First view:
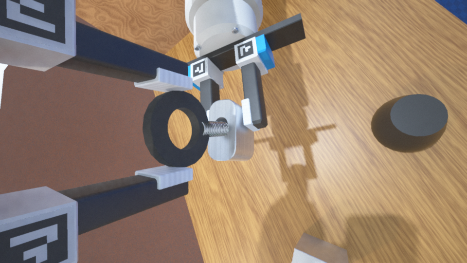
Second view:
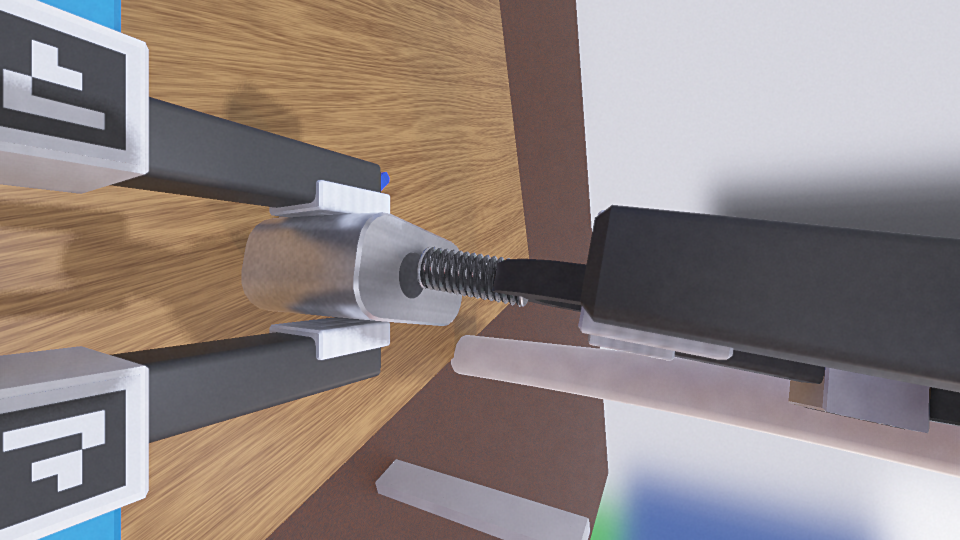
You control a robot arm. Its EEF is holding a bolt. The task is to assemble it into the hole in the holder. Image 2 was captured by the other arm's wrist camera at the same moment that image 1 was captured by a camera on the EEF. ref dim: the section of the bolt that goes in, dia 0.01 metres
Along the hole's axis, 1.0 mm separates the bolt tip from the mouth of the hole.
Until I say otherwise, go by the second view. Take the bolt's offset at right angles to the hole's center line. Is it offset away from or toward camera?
Away

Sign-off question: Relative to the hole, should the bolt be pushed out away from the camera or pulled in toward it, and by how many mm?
In toward the camera, 3.7 mm

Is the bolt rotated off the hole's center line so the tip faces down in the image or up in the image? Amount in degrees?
up, 7.6°

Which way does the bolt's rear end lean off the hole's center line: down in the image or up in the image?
down

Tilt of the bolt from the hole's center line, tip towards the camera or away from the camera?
towards

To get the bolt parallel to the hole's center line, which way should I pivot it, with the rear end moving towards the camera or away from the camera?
towards
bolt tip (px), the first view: (223, 129)
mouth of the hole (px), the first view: (220, 124)
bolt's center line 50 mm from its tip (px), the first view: (158, 129)
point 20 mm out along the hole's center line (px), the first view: (203, 118)
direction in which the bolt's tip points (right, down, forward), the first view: [0.55, -0.01, 0.84]
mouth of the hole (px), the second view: (413, 275)
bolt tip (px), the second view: (426, 267)
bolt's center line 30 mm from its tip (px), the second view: (557, 289)
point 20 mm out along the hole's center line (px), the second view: (496, 277)
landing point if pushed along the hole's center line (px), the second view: (422, 267)
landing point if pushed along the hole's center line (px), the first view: (223, 129)

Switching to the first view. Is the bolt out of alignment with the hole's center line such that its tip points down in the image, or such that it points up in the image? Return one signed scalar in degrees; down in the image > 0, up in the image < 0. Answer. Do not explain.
-10.1

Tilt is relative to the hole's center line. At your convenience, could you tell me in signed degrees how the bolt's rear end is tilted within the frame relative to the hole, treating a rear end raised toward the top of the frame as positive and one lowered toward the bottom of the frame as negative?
-10.1°

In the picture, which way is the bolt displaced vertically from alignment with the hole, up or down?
Down

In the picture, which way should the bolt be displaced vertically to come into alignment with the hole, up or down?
Up
